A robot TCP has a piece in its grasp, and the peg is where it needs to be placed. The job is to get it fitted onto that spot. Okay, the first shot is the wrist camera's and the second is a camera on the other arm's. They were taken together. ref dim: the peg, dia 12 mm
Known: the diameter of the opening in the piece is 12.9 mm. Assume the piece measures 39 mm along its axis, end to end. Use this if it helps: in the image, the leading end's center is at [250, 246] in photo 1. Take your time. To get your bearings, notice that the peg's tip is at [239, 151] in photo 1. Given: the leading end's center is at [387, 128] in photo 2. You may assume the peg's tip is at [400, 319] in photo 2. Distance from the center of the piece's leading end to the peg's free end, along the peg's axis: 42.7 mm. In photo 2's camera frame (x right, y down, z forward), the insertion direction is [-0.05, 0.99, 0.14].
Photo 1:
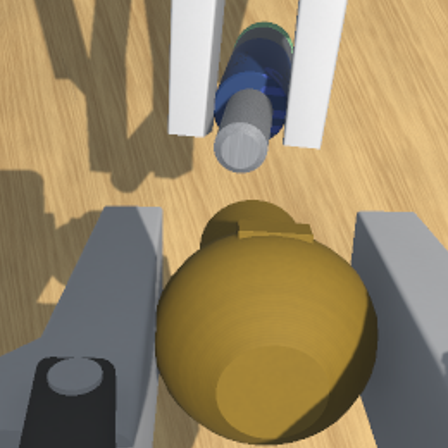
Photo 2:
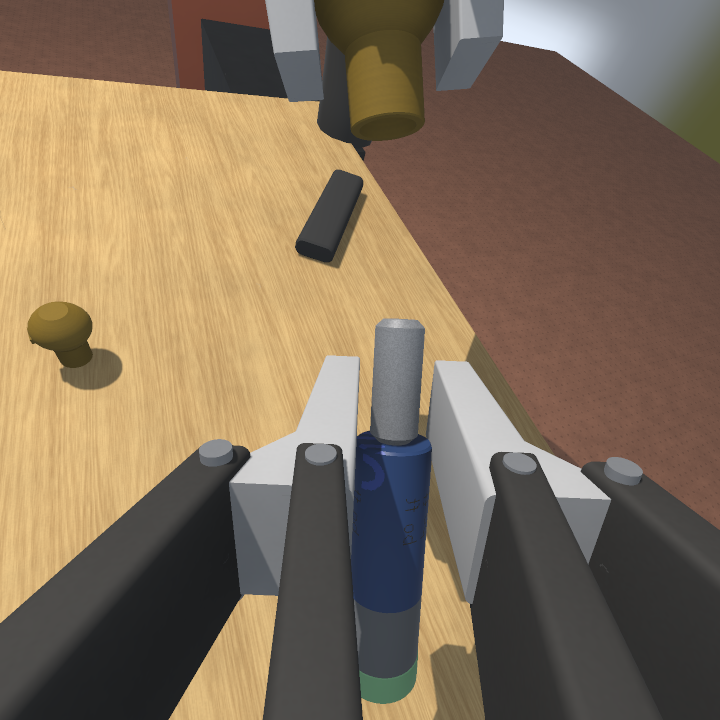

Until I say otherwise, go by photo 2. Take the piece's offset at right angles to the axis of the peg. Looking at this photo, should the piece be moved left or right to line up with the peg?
It should be moved right.

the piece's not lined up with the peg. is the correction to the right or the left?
to the right

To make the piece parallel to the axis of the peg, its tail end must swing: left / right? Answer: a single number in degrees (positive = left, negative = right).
-7

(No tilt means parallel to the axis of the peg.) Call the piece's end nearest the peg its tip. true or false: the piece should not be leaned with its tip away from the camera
true

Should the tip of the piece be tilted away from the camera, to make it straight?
No

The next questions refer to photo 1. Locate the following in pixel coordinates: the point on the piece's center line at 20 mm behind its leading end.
[260, 308]

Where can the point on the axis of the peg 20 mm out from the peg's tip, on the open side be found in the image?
[230, 187]

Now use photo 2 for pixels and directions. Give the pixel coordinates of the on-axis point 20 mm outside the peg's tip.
[405, 233]

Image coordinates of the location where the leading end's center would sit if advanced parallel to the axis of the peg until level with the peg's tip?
[377, 318]

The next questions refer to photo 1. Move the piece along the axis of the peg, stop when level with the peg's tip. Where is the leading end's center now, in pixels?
[264, 153]

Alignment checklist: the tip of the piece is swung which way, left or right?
left
